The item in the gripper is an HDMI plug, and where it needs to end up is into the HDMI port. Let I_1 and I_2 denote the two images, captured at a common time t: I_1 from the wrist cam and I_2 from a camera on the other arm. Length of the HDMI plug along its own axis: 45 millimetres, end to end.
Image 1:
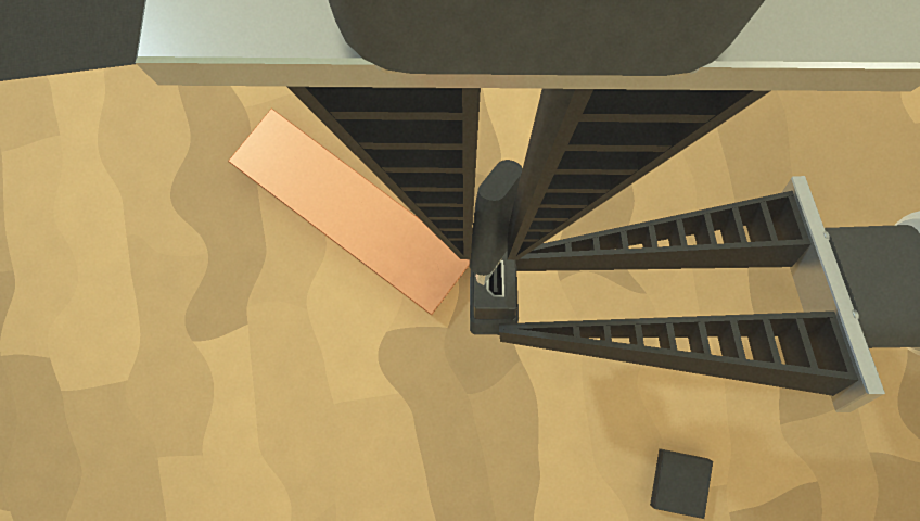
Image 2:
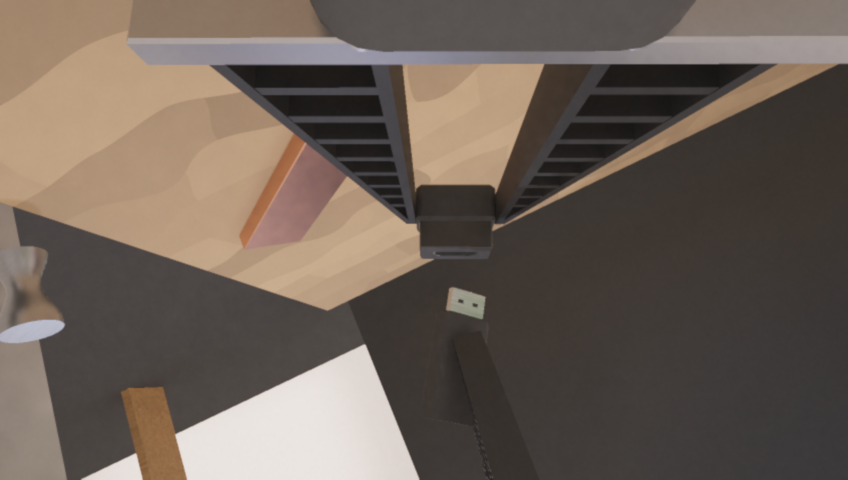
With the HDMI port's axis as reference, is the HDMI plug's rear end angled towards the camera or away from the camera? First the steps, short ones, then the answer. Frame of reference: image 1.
Tip at (487, 270)
30 mm back along its center line: (495, 214)
If it were straight, that would be at (491, 225)
The difference has a component of 11.9 px away from the camera
At about 2.55 px/mm, that's 11.9 / 2.55 = 4.7 mm
Its rear end leans asin(4.7 / 30) = 9° that way, so its tip points towards the camera
Answer: away
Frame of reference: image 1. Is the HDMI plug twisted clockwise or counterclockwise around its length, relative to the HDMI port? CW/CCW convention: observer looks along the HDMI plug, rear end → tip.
clockwise
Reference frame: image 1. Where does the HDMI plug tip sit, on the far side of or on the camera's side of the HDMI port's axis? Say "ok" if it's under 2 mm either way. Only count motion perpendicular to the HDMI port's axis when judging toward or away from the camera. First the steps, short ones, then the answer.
Image 1: tip at (487, 270), HDMI port at (495, 278)
Image 2: tip at (466, 292), HDMI port at (455, 253)
Let g be the gap along the axis, d the offset away from image 1's camera, and s the offset to the right in image 1
s ≈ -3.3 mm
In image 1 it looks 2.6 mm out along the axis: 0.48 g + 0.88 d + 0.01 s = 2.6
In image 2 it looks 14.3 mm out along the axis: 0.97 g - 0.04 d - 0.25 s = 14.3
Solving: g = 13.7 mm, d = -4.5 mm
Answer: camera's side
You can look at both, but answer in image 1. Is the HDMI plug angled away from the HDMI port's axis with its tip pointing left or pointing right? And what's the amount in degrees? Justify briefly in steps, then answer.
Tip at (487, 270)
30 mm back along its center line: (495, 214)
If it were straight, that would be at (491, 225)
The difference has a component of 3.5 px right
At about 3.08 px/mm, that's 3.5 / 3.08 = 1.1 mm
Its rear end leans asin(1.1 / 30) = 2° that way, so its tip points left
Answer: left, 2 degrees
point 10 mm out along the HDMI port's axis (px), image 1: (496, 265)
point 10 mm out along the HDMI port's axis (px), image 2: (455, 280)
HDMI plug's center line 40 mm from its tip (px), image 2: (450, 405)
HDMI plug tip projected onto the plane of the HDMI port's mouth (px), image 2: (465, 256)
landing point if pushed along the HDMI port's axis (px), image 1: (486, 287)
